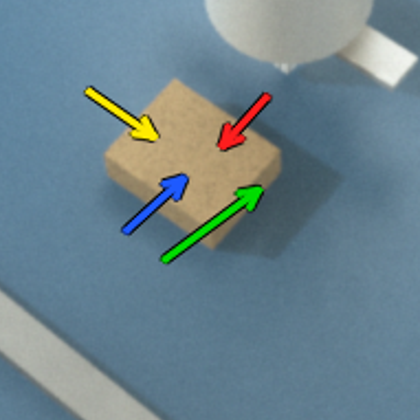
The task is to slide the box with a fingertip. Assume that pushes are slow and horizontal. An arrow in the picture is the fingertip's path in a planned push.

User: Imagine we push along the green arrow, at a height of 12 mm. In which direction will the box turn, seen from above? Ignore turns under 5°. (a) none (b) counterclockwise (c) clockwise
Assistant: b
